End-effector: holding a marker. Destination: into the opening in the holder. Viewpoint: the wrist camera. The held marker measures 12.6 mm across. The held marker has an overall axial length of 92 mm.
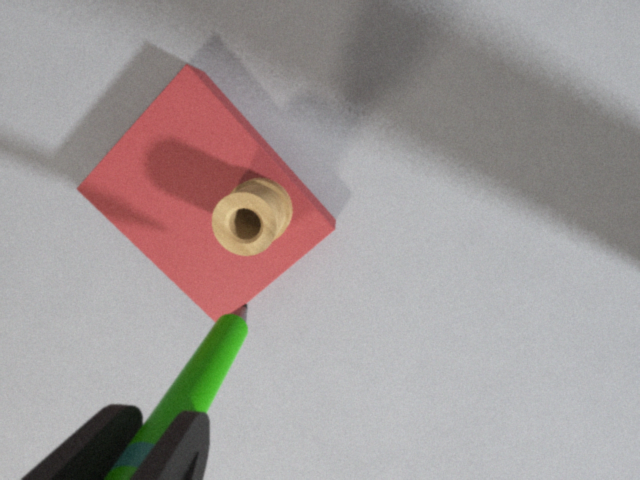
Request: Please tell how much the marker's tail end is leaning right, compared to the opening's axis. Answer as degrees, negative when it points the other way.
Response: -2
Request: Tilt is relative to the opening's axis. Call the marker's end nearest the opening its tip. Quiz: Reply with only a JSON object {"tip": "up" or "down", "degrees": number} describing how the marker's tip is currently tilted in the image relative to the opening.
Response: {"tip": "up", "degrees": 2}
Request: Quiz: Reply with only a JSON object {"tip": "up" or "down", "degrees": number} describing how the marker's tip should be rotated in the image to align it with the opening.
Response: {"tip": "down", "degrees": 2}
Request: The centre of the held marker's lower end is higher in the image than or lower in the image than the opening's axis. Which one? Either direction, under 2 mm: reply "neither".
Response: Lower
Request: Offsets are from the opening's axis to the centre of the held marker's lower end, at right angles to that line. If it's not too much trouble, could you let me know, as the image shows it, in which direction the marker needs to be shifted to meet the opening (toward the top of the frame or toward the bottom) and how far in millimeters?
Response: Toward the top of the frame, 33.9 mm
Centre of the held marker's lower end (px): [246, 305]
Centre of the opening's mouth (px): [243, 224]
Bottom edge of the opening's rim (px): [244, 240]
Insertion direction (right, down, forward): [0.06, -0.29, 0.96]
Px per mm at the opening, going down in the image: 2.4
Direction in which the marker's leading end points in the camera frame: [0.11, -0.32, 0.94]
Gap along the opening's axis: 4.2 mm
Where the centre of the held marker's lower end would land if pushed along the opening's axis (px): [248, 300]
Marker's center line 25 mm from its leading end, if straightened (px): [227, 337]
